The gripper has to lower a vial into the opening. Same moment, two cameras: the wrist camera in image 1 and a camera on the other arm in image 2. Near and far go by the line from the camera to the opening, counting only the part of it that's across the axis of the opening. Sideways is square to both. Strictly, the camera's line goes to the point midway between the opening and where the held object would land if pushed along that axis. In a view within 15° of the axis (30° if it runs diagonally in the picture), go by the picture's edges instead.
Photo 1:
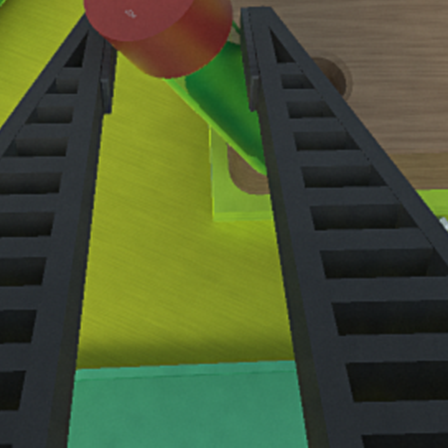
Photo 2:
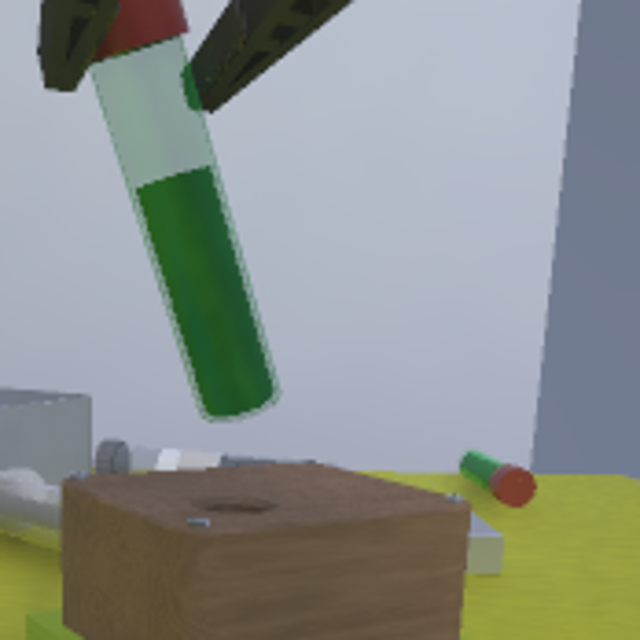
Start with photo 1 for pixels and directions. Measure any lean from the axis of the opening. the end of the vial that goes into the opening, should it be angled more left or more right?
left
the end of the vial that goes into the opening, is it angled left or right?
right
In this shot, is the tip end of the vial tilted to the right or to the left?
It's tilted to the right.
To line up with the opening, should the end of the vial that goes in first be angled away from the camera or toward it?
toward
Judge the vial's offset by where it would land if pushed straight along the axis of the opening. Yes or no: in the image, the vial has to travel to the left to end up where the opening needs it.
No
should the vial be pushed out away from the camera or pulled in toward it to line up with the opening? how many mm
pushed out away from the camera, 32.3 mm
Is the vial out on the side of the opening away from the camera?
No
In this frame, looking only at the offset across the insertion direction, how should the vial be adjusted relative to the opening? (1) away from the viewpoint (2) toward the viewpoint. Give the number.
1
